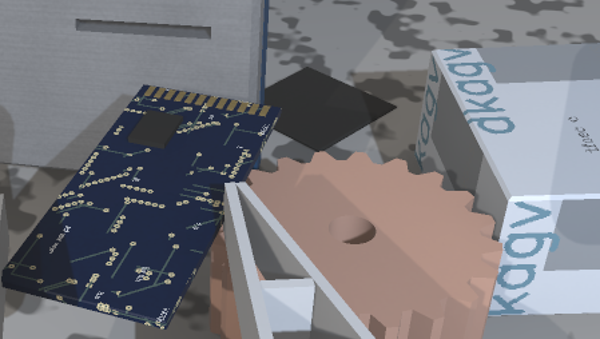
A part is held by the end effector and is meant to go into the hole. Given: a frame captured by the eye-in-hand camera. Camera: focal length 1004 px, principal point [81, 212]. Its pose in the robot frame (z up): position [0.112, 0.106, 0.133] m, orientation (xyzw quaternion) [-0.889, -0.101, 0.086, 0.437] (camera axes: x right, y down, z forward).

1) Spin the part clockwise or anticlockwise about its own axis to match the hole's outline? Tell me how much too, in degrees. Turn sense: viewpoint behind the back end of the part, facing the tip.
0 degrees
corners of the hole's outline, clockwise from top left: [75, 18], [211, 26], [211, 39], [76, 30]
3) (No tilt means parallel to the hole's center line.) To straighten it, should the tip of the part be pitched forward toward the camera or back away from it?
The tip should be pitched back away from the camera.
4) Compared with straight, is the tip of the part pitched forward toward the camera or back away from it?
The tip is pitched forward toward the camera.
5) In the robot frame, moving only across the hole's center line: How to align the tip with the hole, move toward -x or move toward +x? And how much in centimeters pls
-x, 1.65 cm
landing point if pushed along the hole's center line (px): [224, 55]
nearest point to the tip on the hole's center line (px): [123, 70]
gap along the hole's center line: 1.69 cm
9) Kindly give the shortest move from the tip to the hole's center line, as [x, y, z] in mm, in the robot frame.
[-16.5, 0.0, 4.7]
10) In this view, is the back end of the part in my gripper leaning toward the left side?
Yes
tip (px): [211, 98]
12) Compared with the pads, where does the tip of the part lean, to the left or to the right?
right
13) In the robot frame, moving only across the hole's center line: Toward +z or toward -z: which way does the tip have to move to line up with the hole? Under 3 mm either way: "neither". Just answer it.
+z
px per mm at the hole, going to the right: 5.0
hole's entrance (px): [142, 28]
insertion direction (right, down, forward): [0.26, -0.60, 0.76]
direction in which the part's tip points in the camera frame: [0.41, -0.57, 0.71]
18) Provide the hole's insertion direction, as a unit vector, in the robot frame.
[0.00, 1.00, 0.00]
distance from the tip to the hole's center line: 1.71 cm
